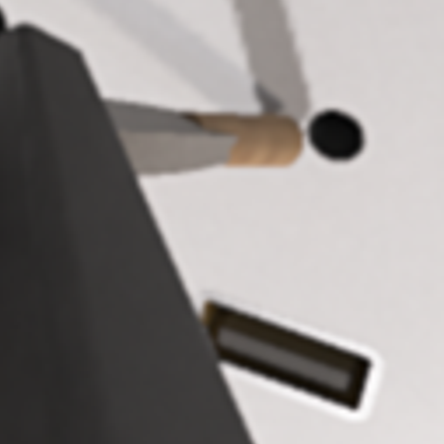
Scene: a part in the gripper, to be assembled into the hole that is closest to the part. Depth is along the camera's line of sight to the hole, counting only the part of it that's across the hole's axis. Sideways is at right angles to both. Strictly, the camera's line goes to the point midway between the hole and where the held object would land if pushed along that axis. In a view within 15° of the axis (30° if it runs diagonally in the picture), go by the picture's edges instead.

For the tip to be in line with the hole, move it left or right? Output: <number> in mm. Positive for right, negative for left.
2.7

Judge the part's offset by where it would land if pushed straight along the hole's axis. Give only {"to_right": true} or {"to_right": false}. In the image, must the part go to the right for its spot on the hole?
{"to_right": true}

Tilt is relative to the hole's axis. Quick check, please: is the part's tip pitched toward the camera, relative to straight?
No

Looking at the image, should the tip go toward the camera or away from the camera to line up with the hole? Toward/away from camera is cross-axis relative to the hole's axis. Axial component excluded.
Toward

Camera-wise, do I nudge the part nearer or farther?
nearer

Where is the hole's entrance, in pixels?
(335, 135)

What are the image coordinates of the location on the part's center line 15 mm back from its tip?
(135, 136)

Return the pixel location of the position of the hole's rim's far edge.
(321, 157)

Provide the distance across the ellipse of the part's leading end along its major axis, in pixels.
53 px

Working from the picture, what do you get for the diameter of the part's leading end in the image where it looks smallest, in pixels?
43 px

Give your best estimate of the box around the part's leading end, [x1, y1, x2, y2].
[262, 114, 305, 167]

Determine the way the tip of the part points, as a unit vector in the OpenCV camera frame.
[0.75, 0.03, 0.66]

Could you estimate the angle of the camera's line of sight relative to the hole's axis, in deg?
31°

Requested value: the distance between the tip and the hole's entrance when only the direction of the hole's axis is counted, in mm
1.0 mm

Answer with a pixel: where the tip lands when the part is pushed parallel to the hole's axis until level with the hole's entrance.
(288, 134)

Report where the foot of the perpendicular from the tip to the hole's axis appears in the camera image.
(331, 142)

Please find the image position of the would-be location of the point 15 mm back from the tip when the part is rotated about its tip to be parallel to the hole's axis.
(211, 249)
